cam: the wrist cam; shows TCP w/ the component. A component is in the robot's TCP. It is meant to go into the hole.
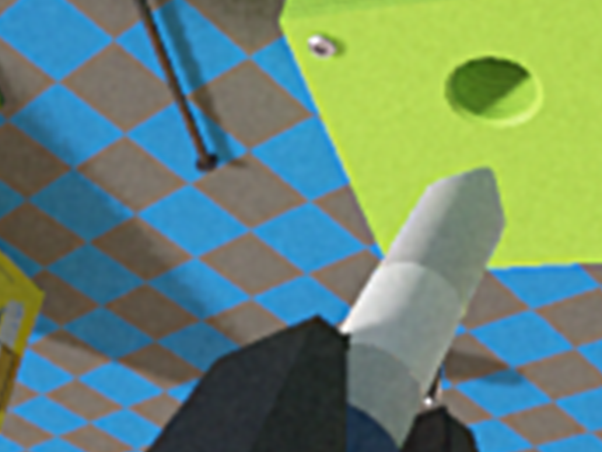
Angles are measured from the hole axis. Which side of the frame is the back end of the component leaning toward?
Left
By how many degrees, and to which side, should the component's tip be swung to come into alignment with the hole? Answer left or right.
12.5 degrees, left
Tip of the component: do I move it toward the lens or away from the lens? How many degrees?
Toward the lens, 15.0°
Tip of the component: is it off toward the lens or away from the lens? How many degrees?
Away from the lens, 15.0°
